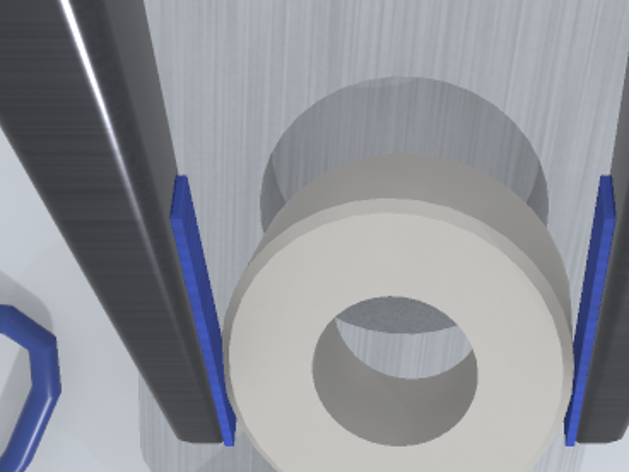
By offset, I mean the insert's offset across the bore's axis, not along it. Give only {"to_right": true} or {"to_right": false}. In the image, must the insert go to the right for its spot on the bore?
{"to_right": false}

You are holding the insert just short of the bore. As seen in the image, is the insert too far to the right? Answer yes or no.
Yes

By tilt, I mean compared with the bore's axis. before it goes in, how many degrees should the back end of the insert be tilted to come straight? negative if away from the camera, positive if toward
-9°

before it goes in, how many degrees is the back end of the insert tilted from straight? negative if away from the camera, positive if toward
+9°

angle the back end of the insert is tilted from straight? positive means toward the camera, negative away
+9°

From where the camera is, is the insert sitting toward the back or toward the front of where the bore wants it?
front

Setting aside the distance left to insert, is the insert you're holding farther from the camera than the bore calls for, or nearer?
Nearer

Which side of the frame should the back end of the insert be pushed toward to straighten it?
Right

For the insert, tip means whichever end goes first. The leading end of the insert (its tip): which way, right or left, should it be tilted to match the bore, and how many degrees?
Left, 5°
